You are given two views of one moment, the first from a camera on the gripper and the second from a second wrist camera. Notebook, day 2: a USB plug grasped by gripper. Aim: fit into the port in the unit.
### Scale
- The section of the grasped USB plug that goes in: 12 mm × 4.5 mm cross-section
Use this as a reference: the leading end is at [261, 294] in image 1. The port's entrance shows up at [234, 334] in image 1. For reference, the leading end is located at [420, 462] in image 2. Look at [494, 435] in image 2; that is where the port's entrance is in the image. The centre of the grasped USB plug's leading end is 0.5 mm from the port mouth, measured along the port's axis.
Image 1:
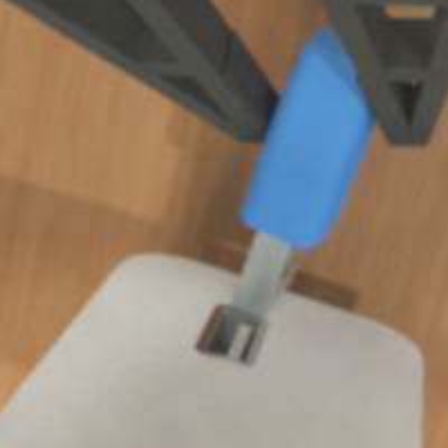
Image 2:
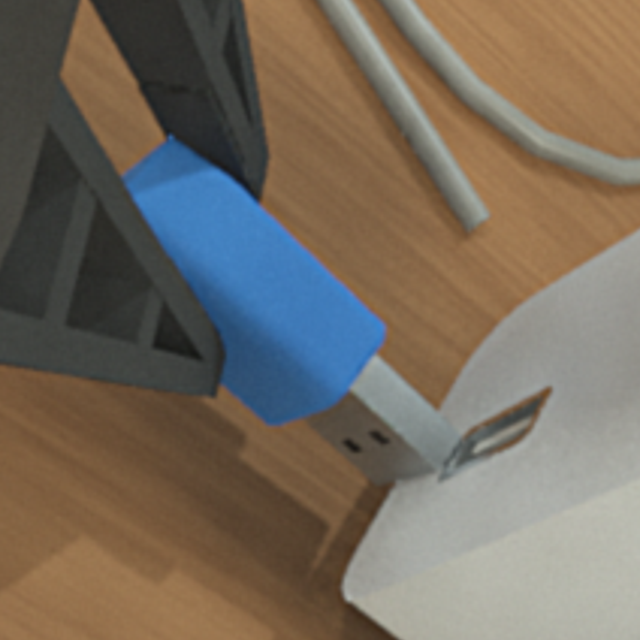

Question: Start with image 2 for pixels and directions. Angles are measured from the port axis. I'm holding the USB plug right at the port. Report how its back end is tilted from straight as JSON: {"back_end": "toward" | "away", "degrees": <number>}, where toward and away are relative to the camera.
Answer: {"back_end": "toward", "degrees": 3}
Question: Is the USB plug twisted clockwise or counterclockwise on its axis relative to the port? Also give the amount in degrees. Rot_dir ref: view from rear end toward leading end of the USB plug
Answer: 8 degrees clockwise
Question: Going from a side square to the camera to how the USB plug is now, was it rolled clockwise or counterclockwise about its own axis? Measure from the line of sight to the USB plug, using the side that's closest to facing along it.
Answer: Counterclockwise
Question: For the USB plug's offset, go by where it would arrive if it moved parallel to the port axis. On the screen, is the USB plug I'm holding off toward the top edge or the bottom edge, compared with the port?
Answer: bottom
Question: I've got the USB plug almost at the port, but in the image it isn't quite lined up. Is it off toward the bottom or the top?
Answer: bottom
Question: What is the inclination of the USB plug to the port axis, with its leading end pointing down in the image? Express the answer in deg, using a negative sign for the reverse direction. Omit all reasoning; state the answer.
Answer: 2
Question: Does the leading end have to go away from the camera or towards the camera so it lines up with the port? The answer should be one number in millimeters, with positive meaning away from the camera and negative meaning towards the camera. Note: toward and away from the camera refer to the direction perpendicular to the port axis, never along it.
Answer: -10.9
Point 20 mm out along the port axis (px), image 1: [287, 191]
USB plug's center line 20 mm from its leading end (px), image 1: [310, 165]
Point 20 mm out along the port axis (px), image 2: [324, 287]
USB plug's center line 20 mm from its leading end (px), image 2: [265, 321]
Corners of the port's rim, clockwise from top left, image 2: [466, 436], [545, 394], [524, 434], [445, 474]
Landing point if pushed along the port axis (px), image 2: [424, 466]
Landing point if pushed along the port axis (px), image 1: [259, 297]
